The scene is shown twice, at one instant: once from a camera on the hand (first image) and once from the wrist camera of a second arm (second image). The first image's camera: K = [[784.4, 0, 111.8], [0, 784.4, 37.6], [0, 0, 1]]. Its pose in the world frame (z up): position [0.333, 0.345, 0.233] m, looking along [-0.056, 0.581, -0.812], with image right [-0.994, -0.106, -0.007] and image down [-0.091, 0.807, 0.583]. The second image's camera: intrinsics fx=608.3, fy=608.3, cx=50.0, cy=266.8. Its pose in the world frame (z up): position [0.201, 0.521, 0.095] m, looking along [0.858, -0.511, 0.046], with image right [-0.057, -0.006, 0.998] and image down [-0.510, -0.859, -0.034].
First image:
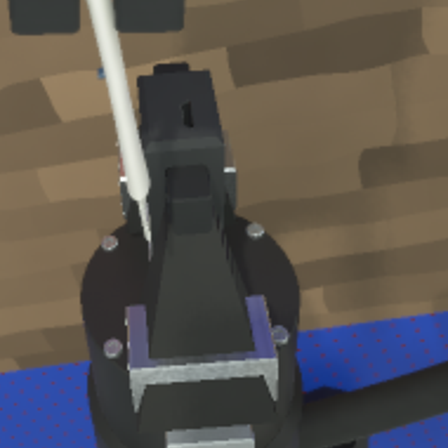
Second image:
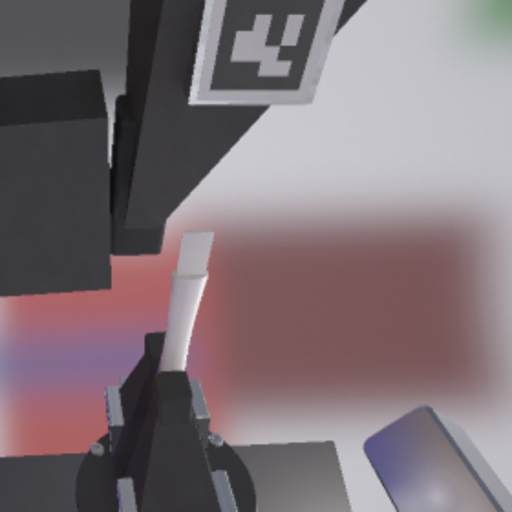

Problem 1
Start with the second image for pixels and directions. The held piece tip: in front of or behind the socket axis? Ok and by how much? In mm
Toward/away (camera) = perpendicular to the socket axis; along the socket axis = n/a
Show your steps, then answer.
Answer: The second image: tip at [198, 231], socket at [65, 273]
The first image: tip at [147, 227], socket at [187, 114]
Let g be the gap along the axis, d the offset away from the second image's camera, and s the offset to the right in the second image
s ≈ 27.4 mm
In the second image it looks -6.7 mm out along the axis: 0.74 g - 0.67 d + 0.1 s = -6.7
In the first image it looks -8.3 mm across the axis (right is positive): -0.98 d + 0.21 s = -8.3
Solving: g = 0.2 mm, d = 14.3 mm
Answer: Behind, 14.3 mm

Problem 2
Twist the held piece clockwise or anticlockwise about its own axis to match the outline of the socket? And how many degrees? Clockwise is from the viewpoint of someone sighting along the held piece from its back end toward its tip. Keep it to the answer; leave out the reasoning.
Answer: Anticlockwise, 1 degree

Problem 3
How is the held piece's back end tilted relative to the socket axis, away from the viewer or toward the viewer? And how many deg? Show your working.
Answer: Tip at [198, 231]
50 mm back along its center line: [172, 365]
If it were straight, that would be at [183, 375]
The difference has a component of 9.7 px away from the viewer
At about 2.93 px/mm, that's 9.7 / 2.93 = 3.3 mm
Its back end leans asin(3.3 / 50) = 4° that way, so its tip points toward the viewer
Answer: Away, 4 degrees
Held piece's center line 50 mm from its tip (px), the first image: [103, 20]
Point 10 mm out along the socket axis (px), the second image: [68, 308]
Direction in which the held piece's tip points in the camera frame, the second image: [-0.03, -0.69, -0.72]
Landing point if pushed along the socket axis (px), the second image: [198, 230]
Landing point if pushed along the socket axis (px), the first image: [147, 228]

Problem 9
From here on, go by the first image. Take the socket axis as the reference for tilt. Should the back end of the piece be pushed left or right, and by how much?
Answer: Right, 4°

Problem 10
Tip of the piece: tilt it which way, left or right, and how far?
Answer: 4° to the left
